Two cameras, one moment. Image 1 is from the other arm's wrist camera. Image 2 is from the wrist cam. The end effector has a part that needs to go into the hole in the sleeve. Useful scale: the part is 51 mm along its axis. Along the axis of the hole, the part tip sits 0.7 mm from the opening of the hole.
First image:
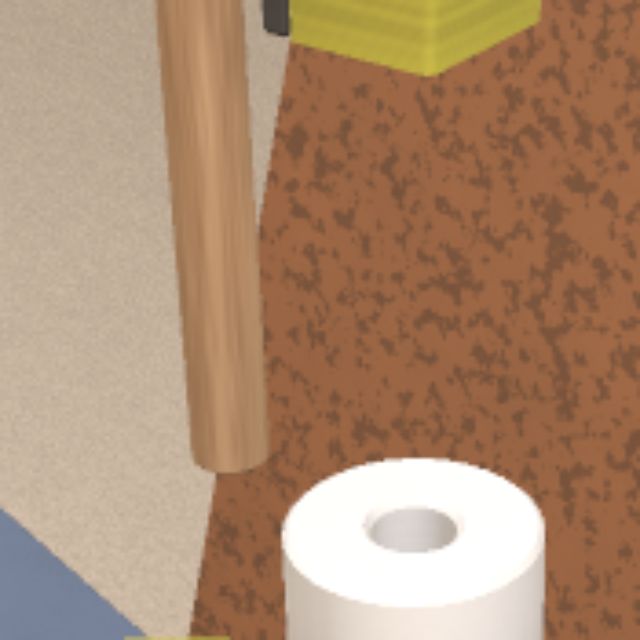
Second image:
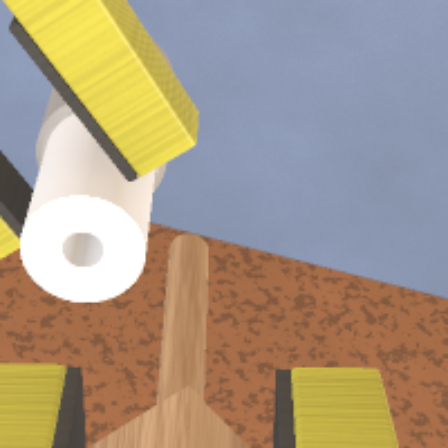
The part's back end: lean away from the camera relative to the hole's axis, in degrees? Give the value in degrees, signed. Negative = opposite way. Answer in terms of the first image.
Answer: 0
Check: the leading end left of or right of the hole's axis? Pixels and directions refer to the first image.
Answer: left
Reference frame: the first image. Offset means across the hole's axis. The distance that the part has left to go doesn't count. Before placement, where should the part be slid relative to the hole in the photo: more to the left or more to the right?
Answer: It should be slid more to the right.
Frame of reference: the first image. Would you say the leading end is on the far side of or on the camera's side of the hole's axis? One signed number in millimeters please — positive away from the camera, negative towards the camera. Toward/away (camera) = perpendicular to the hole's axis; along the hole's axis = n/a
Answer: 7.9
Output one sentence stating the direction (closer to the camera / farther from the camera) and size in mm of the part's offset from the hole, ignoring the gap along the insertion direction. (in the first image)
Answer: The part is 7.9 mm farther from the camera.
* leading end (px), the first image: (230, 456)
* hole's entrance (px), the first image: (414, 524)
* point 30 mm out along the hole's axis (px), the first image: (406, 65)
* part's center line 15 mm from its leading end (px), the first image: (216, 246)
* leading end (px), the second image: (189, 249)
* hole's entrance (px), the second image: (82, 252)
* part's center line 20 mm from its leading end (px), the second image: (183, 343)
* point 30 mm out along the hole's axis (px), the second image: (53, 401)
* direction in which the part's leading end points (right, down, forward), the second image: [0.02, -0.48, 0.87]
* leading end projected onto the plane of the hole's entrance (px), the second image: (189, 246)
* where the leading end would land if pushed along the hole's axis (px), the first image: (231, 465)
